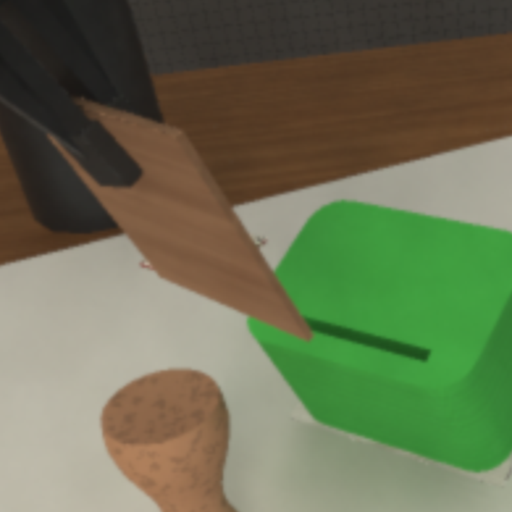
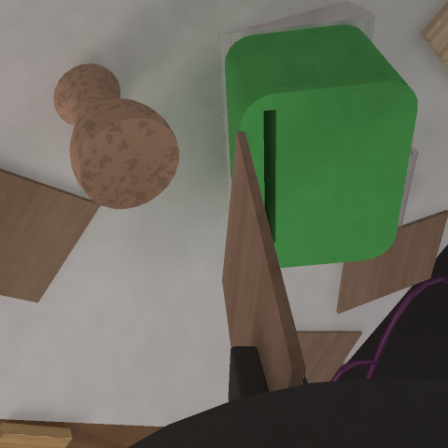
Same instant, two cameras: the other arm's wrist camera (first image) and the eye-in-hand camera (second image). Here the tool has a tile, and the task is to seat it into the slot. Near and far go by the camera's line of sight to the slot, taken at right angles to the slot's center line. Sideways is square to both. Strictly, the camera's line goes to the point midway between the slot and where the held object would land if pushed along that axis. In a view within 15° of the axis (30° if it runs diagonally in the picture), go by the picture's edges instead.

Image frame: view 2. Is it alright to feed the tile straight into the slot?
Not yet. Roll the tile 7 degrees anticlockwise, as seen from its tail end. Shift the tile 13.6 mm to the right and 15.5 mm away from the viewer. Then guide it straight in.
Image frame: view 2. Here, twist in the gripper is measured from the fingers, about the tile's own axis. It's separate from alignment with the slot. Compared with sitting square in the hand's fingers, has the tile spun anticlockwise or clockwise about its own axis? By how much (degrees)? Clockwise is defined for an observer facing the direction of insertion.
0 degrees
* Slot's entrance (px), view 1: [343, 333]
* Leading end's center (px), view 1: [233, 305]
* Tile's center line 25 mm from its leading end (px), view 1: [189, 244]
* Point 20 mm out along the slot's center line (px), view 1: [317, 290]
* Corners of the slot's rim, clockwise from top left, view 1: [267, 306], [432, 350], [425, 362], [261, 317]
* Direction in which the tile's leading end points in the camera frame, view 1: [0.26, 0.58, 0.77]
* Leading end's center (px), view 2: [232, 213]
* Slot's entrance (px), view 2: [270, 182]
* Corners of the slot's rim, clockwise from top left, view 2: [263, 110], [276, 109], [275, 242], [265, 243]
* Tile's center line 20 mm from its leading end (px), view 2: [241, 263]
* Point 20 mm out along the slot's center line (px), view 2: [281, 220]
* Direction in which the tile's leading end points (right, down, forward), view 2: [0.00, -0.58, 0.82]
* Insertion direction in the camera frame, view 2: [-0.01, -0.57, 0.82]
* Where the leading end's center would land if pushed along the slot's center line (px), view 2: [221, 155]
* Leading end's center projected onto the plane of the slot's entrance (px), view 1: [278, 367]
